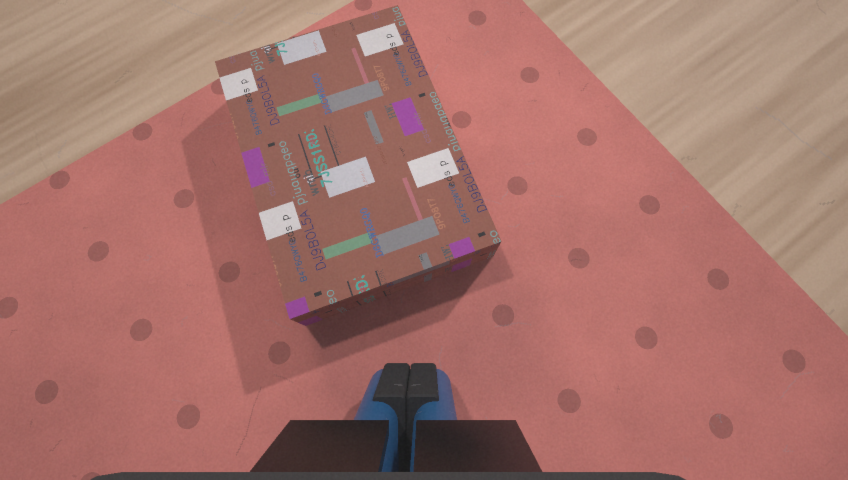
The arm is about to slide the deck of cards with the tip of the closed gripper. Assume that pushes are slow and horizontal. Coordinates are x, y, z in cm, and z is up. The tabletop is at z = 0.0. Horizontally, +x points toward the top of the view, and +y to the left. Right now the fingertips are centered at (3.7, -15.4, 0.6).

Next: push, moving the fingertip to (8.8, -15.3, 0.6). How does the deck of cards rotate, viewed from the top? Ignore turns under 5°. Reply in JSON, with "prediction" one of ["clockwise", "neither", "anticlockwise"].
{"prediction": "anticlockwise"}

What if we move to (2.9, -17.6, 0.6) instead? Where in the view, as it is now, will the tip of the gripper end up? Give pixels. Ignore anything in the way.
(485, 431)
